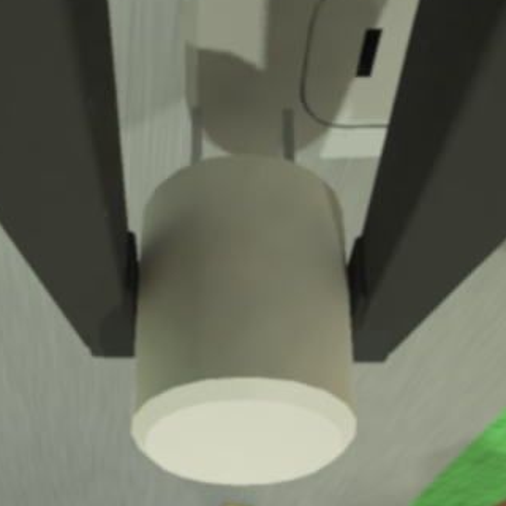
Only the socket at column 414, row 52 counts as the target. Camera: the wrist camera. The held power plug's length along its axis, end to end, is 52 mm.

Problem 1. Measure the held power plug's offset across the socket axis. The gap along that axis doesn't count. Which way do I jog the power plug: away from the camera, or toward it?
toward
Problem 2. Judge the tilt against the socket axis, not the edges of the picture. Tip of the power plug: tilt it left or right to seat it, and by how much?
Left by 4°
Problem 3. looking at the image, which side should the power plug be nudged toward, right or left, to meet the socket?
right
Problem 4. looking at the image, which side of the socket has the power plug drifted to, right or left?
left
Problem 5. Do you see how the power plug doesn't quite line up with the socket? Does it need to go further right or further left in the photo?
It needs to go further right.
